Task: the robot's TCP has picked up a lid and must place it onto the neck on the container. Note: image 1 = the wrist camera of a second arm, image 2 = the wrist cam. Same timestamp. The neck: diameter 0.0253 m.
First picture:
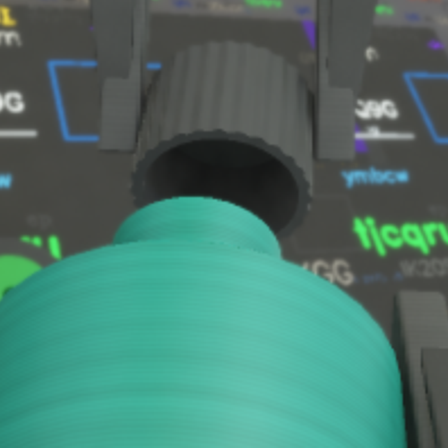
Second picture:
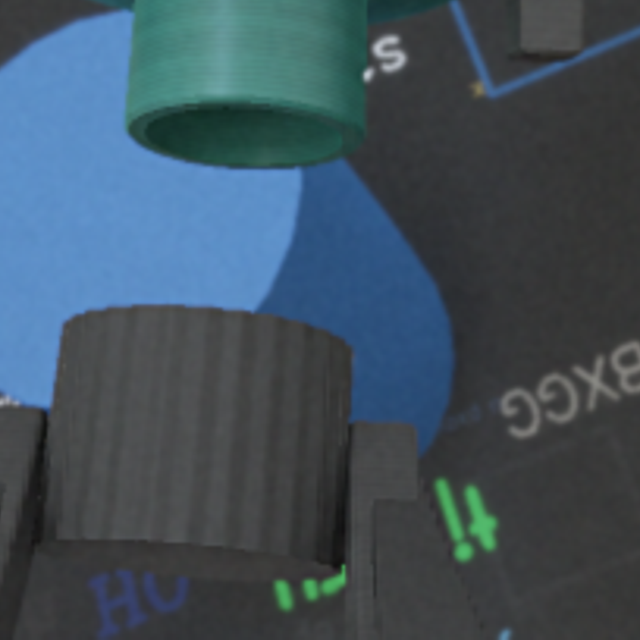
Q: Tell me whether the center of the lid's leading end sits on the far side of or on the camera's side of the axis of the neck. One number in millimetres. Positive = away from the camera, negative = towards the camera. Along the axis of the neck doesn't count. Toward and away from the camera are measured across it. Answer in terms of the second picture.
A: 7.5
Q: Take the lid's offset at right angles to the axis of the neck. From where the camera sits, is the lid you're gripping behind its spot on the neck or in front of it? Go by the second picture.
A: Behind
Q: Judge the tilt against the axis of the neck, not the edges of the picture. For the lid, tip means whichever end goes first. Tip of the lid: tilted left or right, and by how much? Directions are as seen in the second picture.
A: Right by 1.9°
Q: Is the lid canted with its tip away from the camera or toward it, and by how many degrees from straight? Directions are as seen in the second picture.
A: Tip away from the camera, 2.9°
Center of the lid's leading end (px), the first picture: (220, 194)
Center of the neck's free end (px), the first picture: (196, 255)
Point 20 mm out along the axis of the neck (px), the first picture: (204, 159)
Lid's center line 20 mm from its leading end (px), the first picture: (229, 108)
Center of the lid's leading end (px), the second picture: (207, 341)
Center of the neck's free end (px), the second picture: (243, 138)
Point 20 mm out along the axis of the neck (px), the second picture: (233, 332)
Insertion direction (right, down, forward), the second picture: [0.04, -0.90, 0.43]
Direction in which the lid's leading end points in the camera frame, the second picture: [0.07, -0.88, 0.47]
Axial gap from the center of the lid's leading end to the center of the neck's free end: 19.7 mm
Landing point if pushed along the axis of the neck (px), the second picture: (219, 156)
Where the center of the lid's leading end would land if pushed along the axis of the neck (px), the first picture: (214, 289)
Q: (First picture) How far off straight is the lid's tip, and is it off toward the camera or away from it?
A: 3.1°, away from the camera
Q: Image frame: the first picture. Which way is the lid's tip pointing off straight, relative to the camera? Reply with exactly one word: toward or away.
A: away
